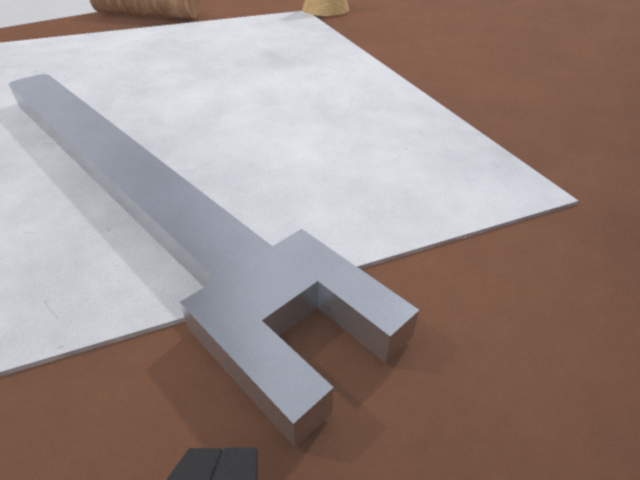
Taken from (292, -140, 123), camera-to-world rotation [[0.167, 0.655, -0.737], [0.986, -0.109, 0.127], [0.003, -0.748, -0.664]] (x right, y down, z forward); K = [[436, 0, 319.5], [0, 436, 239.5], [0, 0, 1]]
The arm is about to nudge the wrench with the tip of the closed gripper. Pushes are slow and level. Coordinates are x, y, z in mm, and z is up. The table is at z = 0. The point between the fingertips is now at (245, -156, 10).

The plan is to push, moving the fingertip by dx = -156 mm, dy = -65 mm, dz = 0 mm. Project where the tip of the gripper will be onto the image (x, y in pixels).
(88, 160)

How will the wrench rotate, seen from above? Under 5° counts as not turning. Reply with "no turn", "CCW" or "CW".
no turn

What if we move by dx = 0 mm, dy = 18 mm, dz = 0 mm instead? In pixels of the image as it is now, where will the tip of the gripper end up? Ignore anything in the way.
(296, 453)
